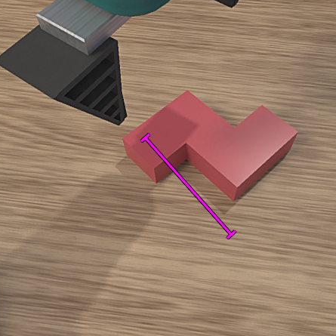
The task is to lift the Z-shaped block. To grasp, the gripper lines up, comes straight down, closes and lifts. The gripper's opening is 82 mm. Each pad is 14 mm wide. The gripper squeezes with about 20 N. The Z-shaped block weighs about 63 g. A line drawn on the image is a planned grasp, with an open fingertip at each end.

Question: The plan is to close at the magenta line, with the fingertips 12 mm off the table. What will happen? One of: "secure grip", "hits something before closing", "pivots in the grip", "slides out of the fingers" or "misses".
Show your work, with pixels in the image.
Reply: Open fingertips: (145, 137) and (231, 234)
Way in: a finger hits the Z-shaped block at (133, 135).
Answer: hits something before closing
